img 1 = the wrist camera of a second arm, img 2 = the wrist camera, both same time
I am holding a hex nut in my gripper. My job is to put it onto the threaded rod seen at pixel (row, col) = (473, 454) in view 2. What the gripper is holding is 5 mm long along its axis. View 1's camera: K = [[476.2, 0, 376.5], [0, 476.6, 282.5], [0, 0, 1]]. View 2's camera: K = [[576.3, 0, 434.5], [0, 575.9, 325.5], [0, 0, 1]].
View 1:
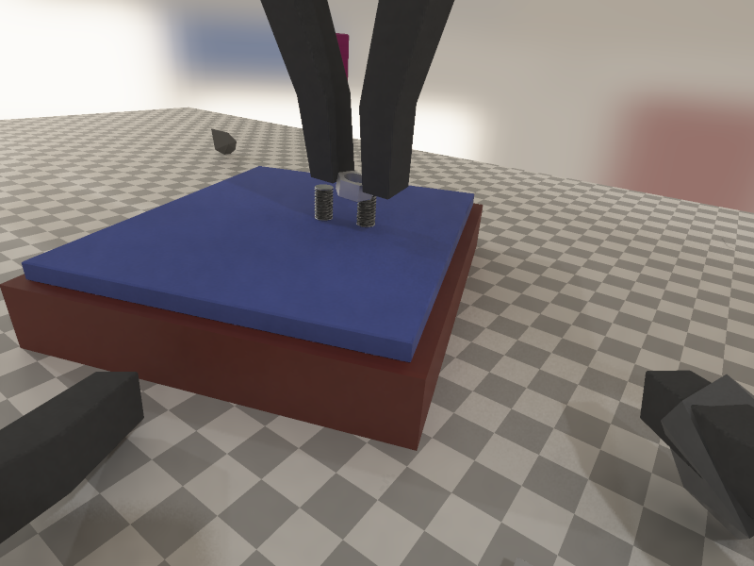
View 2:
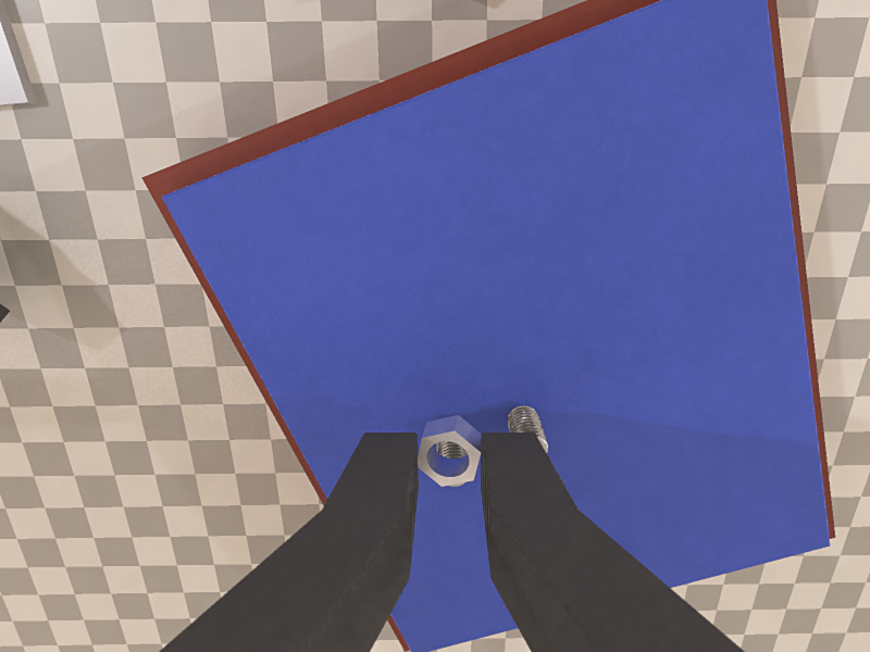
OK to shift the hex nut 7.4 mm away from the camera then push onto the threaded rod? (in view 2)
Not yet. Tilt the hex nut's back end 9.7° right, pivoting on its leading end. Then make that move, and guide it straight on.
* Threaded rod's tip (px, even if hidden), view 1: (367, 192)
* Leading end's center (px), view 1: (353, 194)
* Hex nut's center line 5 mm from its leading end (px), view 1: (356, 178)
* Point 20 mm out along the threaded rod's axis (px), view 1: (370, 123)
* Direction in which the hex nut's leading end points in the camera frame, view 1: [-0.18, 0.83, 0.53]
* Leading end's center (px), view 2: (452, 441)
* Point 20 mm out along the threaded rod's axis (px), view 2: (460, 562)
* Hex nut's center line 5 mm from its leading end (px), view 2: (448, 459)
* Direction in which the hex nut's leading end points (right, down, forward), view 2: [0.16, -0.38, 0.91]
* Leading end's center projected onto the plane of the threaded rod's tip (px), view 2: (451, 438)
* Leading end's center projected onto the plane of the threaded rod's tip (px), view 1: (353, 197)
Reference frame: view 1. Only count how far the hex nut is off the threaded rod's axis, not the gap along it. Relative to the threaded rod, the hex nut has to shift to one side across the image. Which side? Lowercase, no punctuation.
right
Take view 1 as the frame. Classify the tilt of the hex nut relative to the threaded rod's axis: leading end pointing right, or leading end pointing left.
Left
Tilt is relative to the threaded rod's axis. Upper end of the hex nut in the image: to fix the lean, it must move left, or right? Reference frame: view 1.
left
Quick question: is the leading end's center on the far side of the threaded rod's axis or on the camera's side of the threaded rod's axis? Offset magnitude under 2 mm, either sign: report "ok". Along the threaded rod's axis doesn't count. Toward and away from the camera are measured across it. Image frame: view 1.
Camera's side
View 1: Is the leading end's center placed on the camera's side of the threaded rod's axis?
Yes
